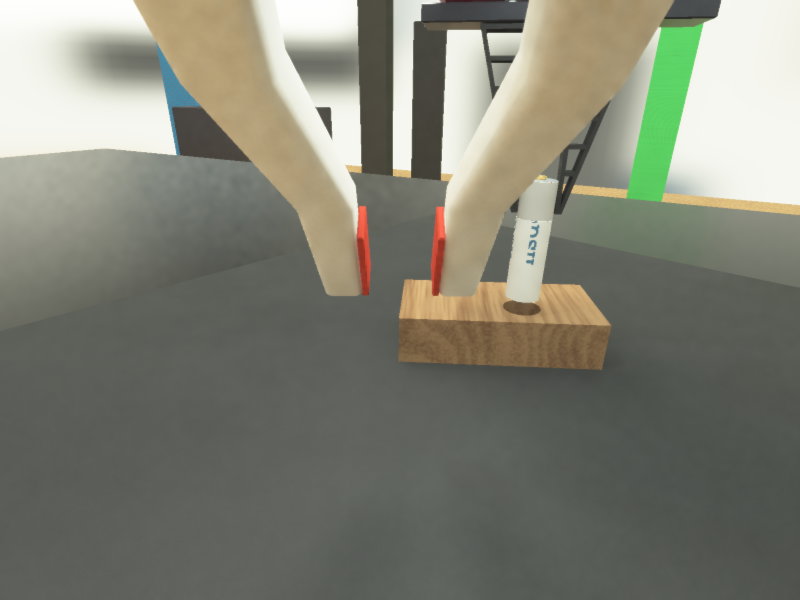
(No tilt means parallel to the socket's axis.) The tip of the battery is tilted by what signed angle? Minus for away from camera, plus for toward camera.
+3°
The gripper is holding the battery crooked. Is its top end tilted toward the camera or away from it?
away
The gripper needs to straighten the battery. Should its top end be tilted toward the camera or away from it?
toward
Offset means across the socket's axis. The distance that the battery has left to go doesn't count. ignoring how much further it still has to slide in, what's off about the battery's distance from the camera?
it's too close
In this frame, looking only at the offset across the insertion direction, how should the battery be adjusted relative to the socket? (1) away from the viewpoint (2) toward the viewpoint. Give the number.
1
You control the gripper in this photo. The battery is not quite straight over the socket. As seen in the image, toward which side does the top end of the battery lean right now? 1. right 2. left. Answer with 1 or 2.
1
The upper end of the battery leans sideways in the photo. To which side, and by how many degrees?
Right, 2°
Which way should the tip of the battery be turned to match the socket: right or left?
Right
